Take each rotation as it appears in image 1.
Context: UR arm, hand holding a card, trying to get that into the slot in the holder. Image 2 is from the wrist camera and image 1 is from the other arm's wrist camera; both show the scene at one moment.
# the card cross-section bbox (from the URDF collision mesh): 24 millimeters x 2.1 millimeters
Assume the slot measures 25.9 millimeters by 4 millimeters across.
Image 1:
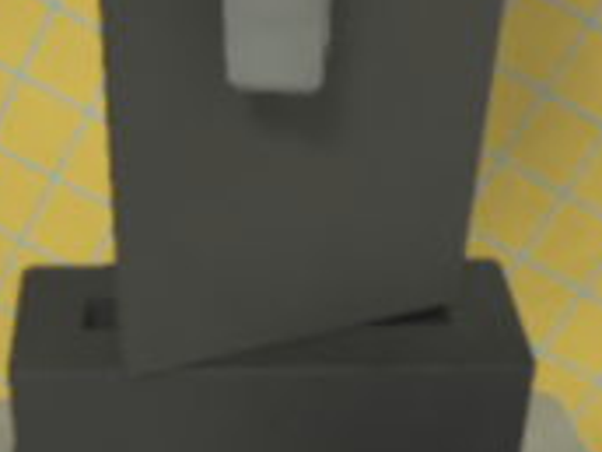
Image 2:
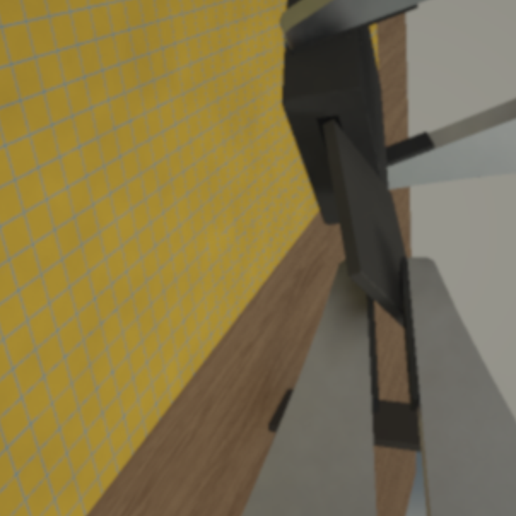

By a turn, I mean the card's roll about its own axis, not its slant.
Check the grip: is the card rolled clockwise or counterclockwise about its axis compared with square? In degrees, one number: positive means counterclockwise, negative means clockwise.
27
